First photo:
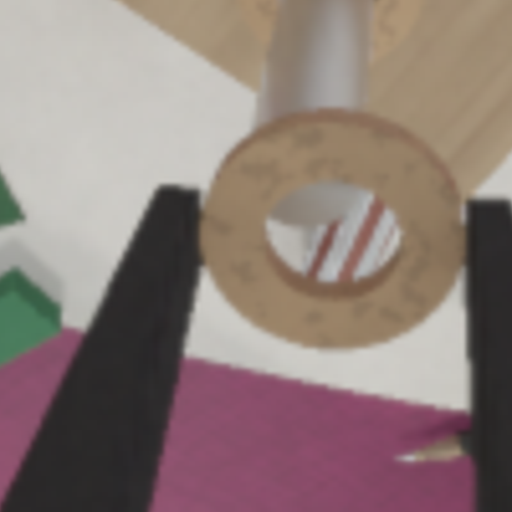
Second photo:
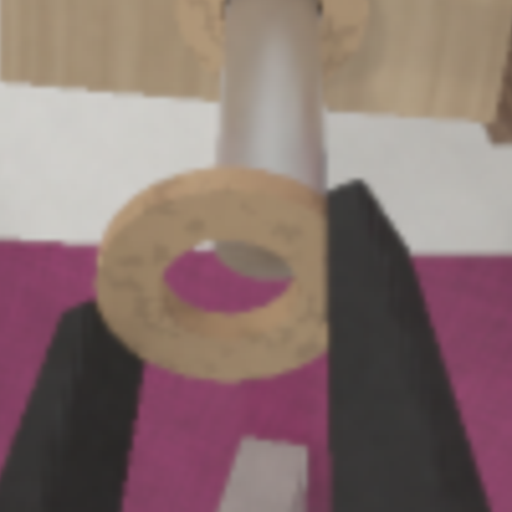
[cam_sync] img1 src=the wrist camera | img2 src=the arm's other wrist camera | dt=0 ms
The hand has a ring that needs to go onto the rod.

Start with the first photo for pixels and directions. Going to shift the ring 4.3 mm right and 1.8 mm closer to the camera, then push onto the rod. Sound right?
No. That move goes the wrong way. Tilt the ring's rear end 4 degrees farther from the camera, pivoting on its leading end. Shift the ring 4.3 mm left and 1.8 mm closer to the camera. Then slide it straight on.
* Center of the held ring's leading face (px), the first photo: (334, 224)
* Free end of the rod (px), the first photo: (301, 178)
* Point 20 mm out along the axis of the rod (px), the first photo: (288, 278)
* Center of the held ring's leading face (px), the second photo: (228, 266)
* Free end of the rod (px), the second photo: (270, 233)
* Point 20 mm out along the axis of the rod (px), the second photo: (269, 346)
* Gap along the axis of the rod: 6.1 mm
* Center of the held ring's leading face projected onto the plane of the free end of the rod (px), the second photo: (230, 234)
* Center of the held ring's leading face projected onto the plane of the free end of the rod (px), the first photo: (336, 195)
